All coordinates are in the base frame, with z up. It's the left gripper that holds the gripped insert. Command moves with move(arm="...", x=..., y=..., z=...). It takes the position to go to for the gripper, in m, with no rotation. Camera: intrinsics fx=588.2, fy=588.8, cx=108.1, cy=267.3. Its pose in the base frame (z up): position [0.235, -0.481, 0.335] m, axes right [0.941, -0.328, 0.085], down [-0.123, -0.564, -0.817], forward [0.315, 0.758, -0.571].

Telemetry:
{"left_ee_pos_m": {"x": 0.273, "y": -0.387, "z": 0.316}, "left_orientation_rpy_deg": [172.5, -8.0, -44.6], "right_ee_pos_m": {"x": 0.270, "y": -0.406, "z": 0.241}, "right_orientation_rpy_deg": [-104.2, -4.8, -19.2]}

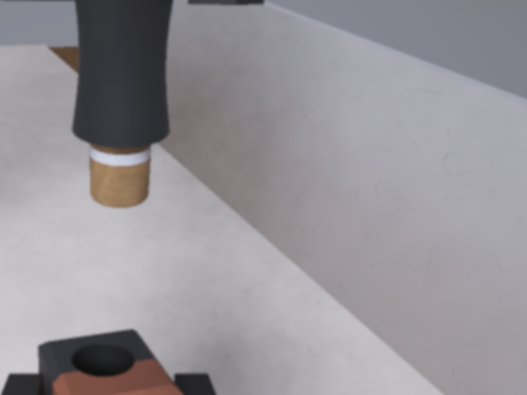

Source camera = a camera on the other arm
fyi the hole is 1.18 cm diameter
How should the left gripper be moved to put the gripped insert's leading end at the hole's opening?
move(arm="left", x=0.266, y=-0.404, z=0.290)

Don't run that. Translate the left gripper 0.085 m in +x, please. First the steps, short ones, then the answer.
Now at {"x": 0.273, "y": -0.387, "z": 0.316}
Move by {"x": 0.085, "y": 0.000, "z": 0.000}
x: 0.273 + 0.085 = 0.358
y: -0.387 + 0.000 = -0.387
z: 0.316 + 0.000 = 0.316
=> move(arm="left", x=0.358, y=-0.387, z=0.316)
